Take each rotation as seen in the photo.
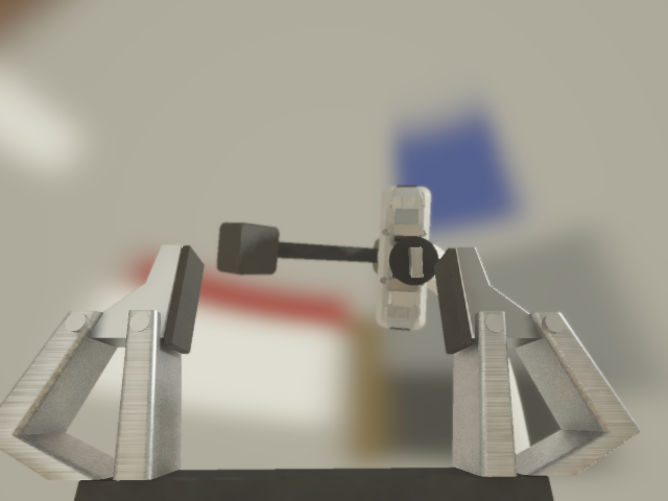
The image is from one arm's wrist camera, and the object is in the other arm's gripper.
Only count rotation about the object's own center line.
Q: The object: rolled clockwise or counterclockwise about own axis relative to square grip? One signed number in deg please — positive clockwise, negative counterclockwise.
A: -5

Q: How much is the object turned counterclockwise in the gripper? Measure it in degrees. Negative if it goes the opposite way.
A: 5
